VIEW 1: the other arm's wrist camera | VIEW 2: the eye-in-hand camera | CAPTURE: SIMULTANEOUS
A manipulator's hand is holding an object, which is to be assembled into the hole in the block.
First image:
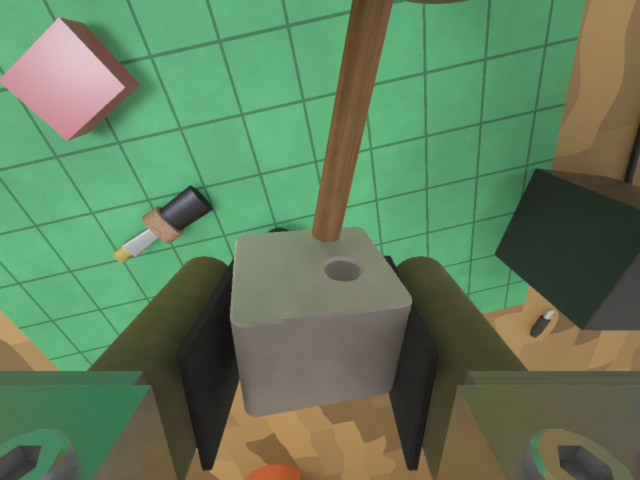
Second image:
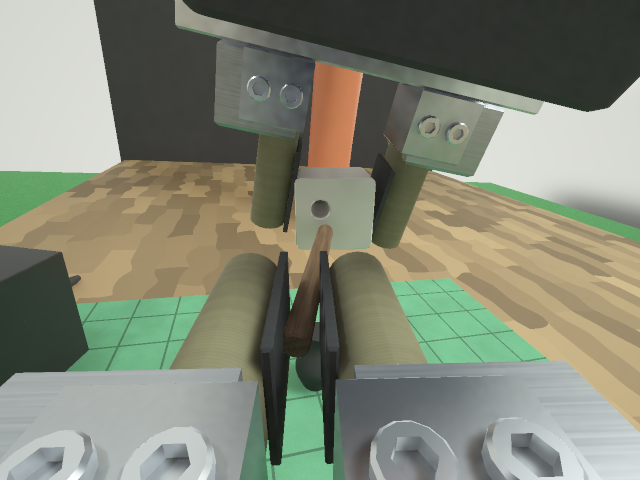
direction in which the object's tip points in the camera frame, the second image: [0.11, -0.38, 0.92]
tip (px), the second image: [325, 231]
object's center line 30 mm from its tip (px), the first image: [369, 14]
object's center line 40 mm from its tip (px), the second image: [304, 309]

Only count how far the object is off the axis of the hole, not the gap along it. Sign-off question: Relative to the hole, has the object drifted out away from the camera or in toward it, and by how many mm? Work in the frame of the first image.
Out away from the camera, 5.5 mm

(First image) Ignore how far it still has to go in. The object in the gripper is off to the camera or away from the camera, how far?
Away from the camera, 5.5 mm.
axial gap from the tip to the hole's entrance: 0.22 cm

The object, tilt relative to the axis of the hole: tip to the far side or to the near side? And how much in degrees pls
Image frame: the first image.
near side, 2°

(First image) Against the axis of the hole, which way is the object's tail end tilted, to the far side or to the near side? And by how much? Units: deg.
far side, 2°
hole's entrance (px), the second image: [320, 209]
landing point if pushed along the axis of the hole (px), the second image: [325, 228]
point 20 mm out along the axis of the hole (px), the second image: [323, 234]
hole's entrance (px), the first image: [342, 268]
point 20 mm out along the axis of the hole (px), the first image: [353, 129]
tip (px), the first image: [325, 236]
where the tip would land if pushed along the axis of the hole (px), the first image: [324, 248]

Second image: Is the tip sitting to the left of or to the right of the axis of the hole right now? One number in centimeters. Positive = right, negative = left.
0.07

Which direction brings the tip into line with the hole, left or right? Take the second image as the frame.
left
